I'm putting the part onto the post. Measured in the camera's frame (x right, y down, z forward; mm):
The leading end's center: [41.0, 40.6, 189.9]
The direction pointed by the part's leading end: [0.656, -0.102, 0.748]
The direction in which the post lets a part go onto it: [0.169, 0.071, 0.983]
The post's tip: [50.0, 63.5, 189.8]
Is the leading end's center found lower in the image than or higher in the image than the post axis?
Higher

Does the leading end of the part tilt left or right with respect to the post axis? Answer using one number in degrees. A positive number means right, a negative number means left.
31

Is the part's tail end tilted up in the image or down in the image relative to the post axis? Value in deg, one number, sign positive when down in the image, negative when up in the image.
9

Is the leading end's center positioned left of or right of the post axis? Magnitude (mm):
8.7 mm left
